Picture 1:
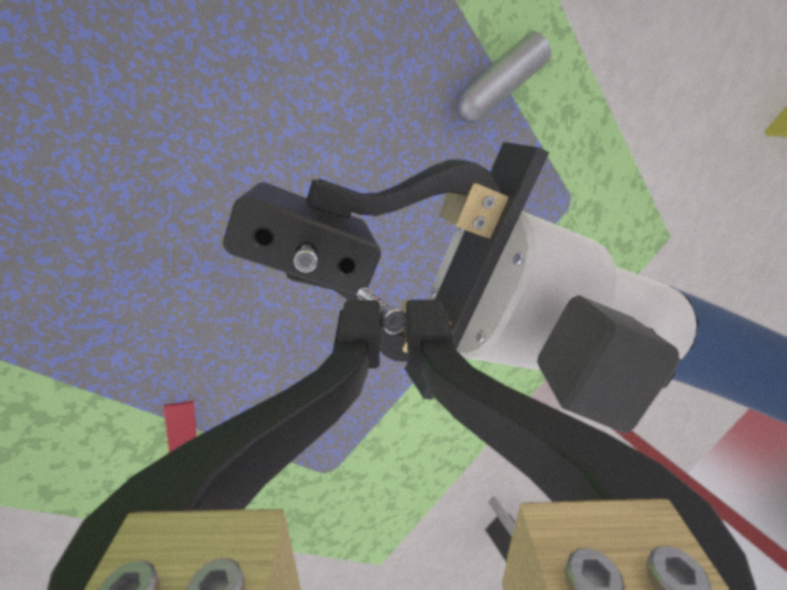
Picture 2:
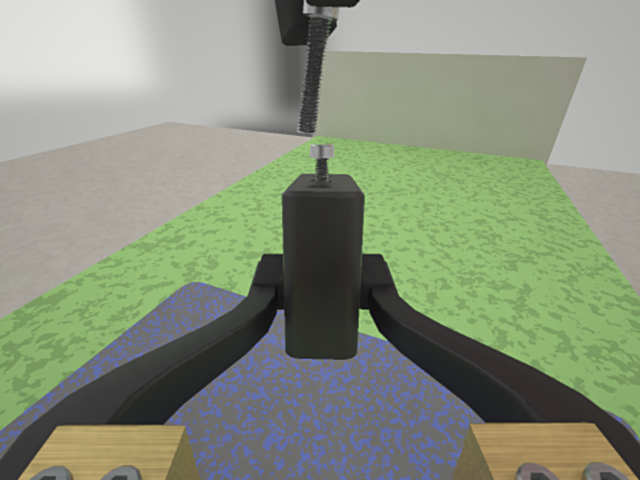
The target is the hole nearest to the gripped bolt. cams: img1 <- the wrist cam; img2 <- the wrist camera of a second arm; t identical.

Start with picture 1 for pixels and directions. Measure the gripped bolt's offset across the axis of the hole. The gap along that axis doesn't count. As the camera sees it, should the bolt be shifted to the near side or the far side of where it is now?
the near side

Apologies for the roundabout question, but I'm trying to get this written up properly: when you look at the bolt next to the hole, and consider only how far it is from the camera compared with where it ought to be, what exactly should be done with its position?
Move it closer to the camera

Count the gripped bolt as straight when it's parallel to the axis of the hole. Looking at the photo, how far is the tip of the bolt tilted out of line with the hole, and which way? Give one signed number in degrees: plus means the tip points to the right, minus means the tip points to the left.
-14°

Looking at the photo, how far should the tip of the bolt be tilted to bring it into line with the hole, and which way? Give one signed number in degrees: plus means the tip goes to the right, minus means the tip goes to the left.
14°

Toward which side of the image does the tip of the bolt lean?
Left

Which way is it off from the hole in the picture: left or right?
Right
